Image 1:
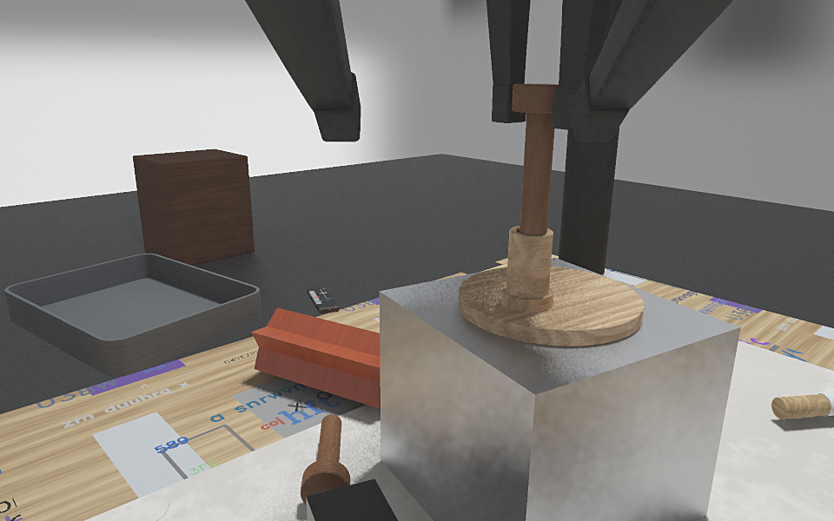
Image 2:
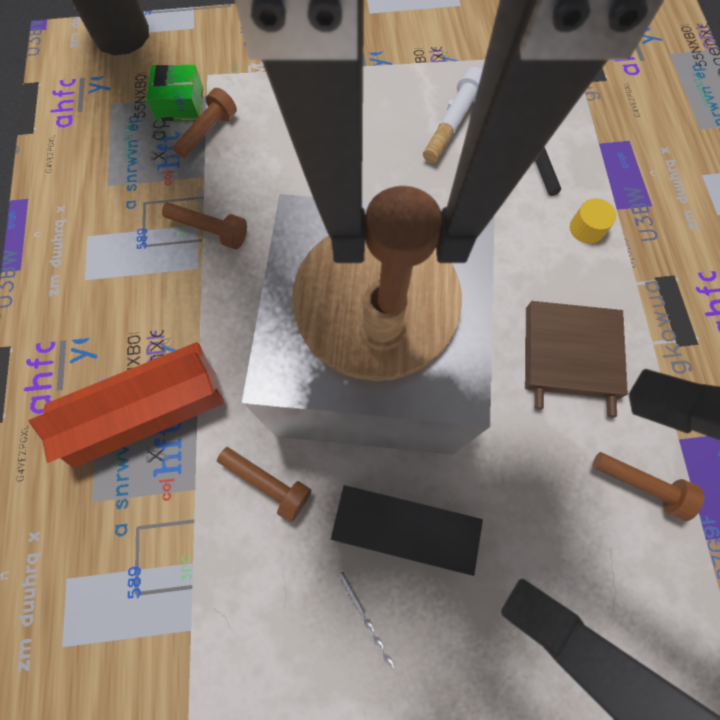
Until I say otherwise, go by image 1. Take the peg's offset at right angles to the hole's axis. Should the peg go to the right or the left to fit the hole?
It should go to the left.
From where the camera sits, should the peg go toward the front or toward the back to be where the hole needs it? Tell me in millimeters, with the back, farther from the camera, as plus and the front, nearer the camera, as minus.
+2.5 mm
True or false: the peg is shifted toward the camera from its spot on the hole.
True
